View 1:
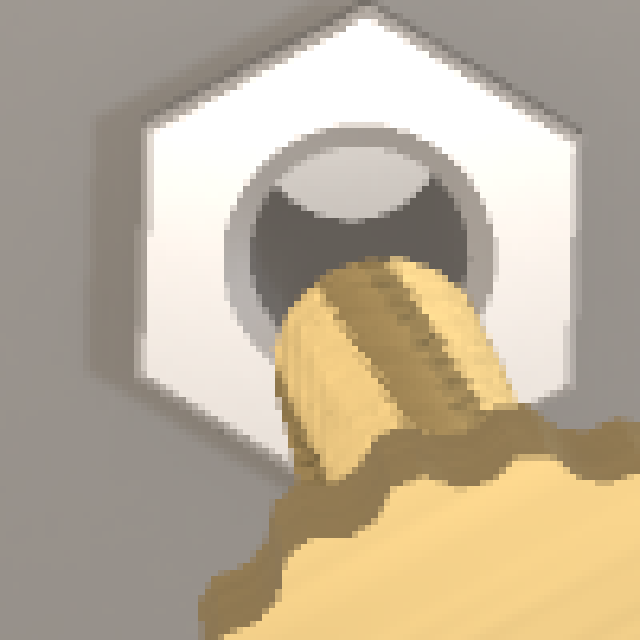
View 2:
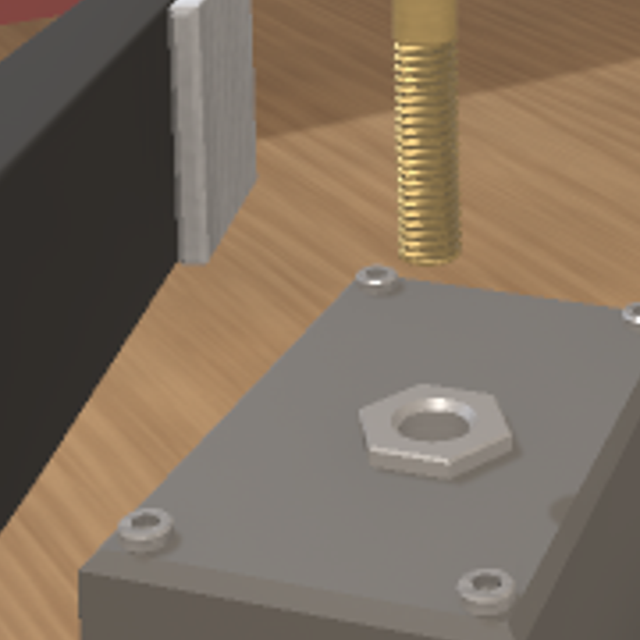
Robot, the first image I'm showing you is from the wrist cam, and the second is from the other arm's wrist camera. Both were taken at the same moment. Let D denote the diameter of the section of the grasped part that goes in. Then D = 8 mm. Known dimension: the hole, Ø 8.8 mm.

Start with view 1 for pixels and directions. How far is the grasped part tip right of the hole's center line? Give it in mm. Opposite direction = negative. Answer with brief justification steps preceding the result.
Leading end at x=380, y=362, hole at x=359, y=259
Gap along the axis ≈ 22.0 mm
Pushed straight in, it lands at x=371, y=247
Its miss has a component of 12.1 px right
Scale that way ≈ 24.99 px/mm
Offset = 12.1 / 24.99 = 0.5 mm
So: 0.5

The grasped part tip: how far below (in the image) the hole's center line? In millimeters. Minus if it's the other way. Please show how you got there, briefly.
Leading end at x=380, y=362, hole at x=359, y=259
Gap along the axis ≈ 22.0 mm
Pushed straight in, it lands at x=371, y=247
Its miss has a component of 11.4 px up in the image
Scale that way ≈ 24.69 px/mm
Offset = 11.4 / 24.69 = 0.5 mm
So: -0.5

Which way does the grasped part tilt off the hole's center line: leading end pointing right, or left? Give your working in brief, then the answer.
Leading end at x=380, y=362
30 mm back along its center line: x=457, y=587
If it were straight, that would be at x=396, y=570
The difference has a component of 61.5 px right
At about 33.15 px/mm, that's 61.5 / 33.15 = 1.9 mm
Its rear end leans asin(1.9 / 30) = 4° that way, so its leading end points left
So: left

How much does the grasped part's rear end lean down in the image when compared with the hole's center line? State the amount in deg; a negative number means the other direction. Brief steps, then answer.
Leading end at x=380, y=362
30 mm back along its center line: x=457, y=587
If it were straight, that would be at x=396, y=570
The difference has a component of 18.1 px down in the image
At about 32.61 px/mm, that's 18.1 / 32.61 = 0.6 mm
Its rear end leans asin(0.6 / 30) = 1° that way, so its leading end points up in the image
So: 1
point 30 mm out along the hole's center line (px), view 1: x=370, y=425
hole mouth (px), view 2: x=434, y=419
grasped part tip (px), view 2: x=430, y=255
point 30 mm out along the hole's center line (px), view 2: x=436, y=193
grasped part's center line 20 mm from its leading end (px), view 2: x=426, y=97
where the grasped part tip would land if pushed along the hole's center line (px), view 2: x=428, y=419

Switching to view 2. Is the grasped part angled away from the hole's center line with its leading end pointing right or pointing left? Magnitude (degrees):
2° right
